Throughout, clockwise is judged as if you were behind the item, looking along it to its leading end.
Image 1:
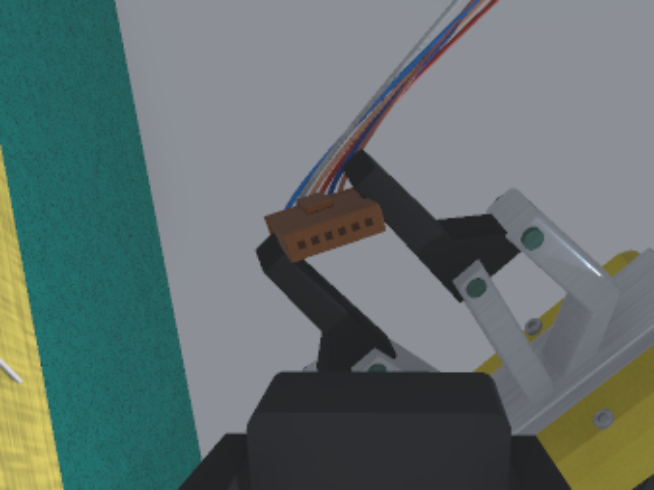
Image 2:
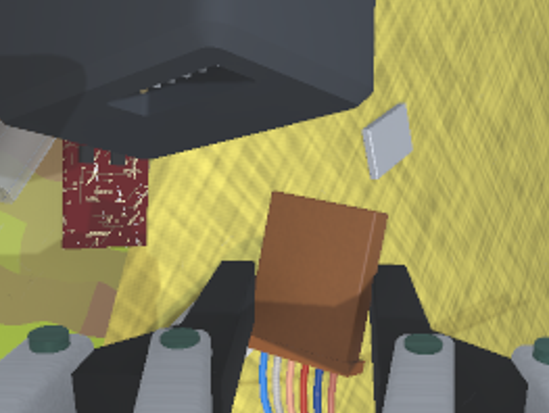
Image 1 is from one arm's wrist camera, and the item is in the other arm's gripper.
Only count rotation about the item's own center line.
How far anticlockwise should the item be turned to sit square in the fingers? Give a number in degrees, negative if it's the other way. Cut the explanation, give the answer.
-26.0
